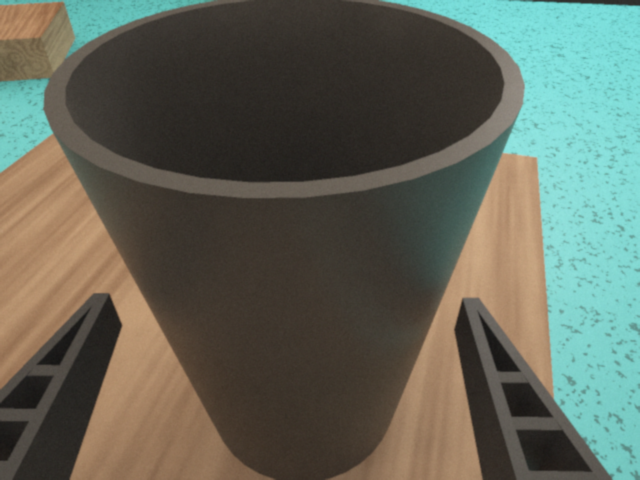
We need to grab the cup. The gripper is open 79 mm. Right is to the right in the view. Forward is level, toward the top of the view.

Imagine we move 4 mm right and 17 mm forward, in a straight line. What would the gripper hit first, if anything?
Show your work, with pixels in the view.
Path of the gripper's tip: [286, 311] to [303, 262]
Height above the table: 63 mm to 63 mm
After 17 mm, a finger hits the cup at [143, 244].
Answer: The cup
